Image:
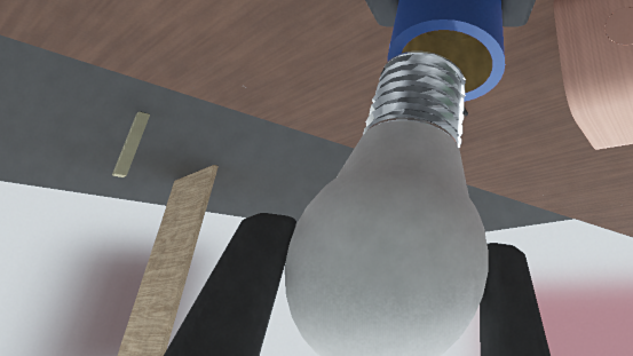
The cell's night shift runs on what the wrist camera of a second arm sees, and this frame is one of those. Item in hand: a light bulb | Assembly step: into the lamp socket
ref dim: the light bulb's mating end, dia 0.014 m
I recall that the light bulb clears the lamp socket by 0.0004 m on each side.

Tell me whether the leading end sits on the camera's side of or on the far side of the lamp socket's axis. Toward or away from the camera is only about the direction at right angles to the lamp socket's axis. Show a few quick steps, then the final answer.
Leading end at (423, 79), lamp socket at (446, 65)
Gap along the axis ≈ 0.4 mm
Pushed straight in, it lands at (423, 77)
Its miss has a component of 14.9 px away from the camera
Scale that way ≈ 4.3 px/mm
Offset = 14.9 / 4.3 = 3.5 mm
Answer: far side
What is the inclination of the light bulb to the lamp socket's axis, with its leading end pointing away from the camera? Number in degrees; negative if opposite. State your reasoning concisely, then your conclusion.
Leading end at (423, 79)
30 mm back along its center line: (388, 270)
If it were straight, that would be at (400, 271)
The difference has a component of 1.0 px towards the camera
At about 3.21 px/mm, that's 1.0 / 3.21 = 0.3 mm
Its tail end leans asin(0.3 / 30) = 1° that way, so its leading end points away from the camera
Answer: 1
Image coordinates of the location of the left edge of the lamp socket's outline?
(399, 60)
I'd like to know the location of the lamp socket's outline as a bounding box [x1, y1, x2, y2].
[399, 30, 492, 95]
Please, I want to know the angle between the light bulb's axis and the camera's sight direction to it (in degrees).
47°
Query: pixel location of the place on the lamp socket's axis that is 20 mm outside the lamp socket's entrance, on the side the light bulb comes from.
(438, 177)
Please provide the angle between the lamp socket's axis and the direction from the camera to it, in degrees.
45°
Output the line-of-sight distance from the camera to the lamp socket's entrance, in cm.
6.9 cm
